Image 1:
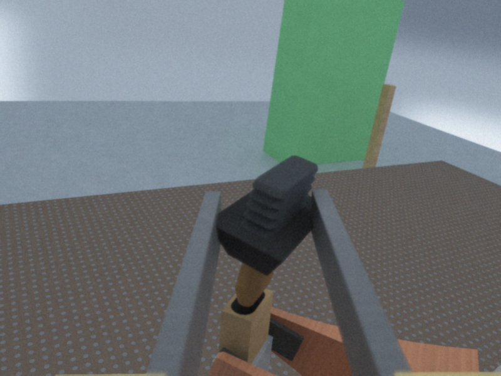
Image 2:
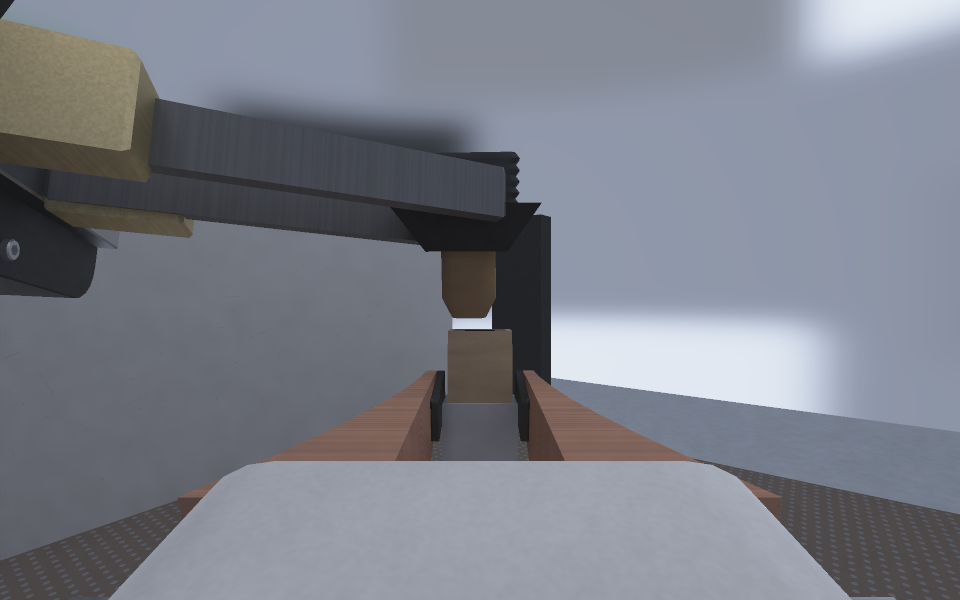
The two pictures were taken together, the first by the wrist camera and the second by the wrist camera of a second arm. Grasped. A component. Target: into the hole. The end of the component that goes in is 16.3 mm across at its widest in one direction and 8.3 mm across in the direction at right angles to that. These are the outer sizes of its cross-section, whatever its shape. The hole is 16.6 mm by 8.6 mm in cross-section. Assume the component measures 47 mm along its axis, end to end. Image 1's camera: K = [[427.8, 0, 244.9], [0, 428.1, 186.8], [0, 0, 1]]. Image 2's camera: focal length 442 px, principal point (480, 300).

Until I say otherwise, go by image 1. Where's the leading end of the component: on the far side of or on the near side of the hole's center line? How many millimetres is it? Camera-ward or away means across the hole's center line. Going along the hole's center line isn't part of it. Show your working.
Image 1: tip at (249, 296), hole at (248, 300)
Image 2: tip at (469, 316), hole at (480, 330)
Let g be the gap along the axis, d the offset away from image 1's camera, and s the offset to the right in image 1
s ≈ 0.1 mm
In image 1 it looks 1.1 mm out along the axis: 0.8 g + 0.6 d = 1.1
In image 2 it looks -3.3 mm across the axis (right is positive): 0.93 d + 0.36 s = -3.3
Solving: g = 4.1 mm, d = -3.6 mm
So: 3.6 mm to the near side
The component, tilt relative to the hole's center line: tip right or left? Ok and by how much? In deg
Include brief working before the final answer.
Tip at (249, 296)
30 mm back along its center line: (273, 222)
If it were straight, that would be at (256, 215)
The difference has a component of 16.7 px right
At about 3.29 px/mm, that's 16.7 / 3.29 = 5.1 mm
Its tail end leans asin(5.1 / 30) = 10° that way, so its tip points left
So: 10° left
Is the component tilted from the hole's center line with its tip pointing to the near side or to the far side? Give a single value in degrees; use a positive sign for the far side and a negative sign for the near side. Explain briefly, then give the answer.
Tip at (249, 296)
30 mm back along its center line: (273, 222)
If it were straight, that would be at (256, 215)
The difference has a component of 3.2 px to the near side
At about 1.46 px/mm, that's 3.2 / 1.46 = 2.2 mm
Its tail end leans asin(2.2 / 30) = 4° that way, so its tip points to the far side
So: 4
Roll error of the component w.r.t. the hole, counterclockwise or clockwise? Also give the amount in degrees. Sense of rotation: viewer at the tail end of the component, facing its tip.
3° clockwise
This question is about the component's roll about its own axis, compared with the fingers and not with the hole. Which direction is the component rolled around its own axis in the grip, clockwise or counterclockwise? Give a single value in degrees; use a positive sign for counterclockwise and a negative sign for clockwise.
-28
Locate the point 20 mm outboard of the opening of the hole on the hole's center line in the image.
(253, 249)
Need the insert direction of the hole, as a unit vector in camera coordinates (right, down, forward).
[-0.08, 0.92, 0.38]
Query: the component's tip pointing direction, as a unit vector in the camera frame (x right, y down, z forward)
[-0.24, 0.86, 0.45]
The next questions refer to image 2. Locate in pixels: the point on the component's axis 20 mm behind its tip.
(468, 250)
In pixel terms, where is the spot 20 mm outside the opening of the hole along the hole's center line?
(480, 265)
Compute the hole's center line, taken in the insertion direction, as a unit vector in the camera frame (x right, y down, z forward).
[0.00, 1.00, -0.02]
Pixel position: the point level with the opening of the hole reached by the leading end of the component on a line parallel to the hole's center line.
(469, 330)
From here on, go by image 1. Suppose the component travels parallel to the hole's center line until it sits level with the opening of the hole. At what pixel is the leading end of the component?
(248, 306)
